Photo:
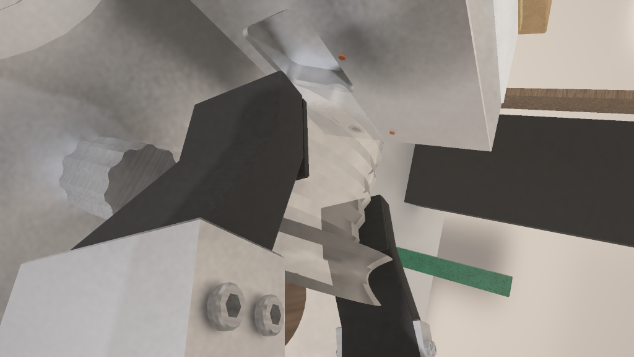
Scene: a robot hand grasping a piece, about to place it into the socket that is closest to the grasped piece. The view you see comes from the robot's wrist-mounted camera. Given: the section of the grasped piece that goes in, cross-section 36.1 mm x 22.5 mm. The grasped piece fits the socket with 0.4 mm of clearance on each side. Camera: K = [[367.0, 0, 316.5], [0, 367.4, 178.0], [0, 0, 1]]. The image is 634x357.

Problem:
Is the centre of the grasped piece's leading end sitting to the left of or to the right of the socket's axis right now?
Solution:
right
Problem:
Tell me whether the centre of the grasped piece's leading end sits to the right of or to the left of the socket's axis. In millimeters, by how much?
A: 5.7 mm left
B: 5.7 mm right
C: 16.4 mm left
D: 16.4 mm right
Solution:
D
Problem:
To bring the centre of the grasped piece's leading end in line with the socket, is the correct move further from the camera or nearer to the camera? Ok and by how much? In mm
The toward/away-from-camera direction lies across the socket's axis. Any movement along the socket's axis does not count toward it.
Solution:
4.3 mm nearer
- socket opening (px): (297, 58)
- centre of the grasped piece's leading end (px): (335, 113)
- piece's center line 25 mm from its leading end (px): (311, 189)
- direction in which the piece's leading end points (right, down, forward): [0.29, -0.93, 0.22]
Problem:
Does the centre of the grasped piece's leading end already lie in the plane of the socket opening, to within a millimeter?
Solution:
no
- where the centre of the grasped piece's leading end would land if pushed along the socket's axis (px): (345, 82)
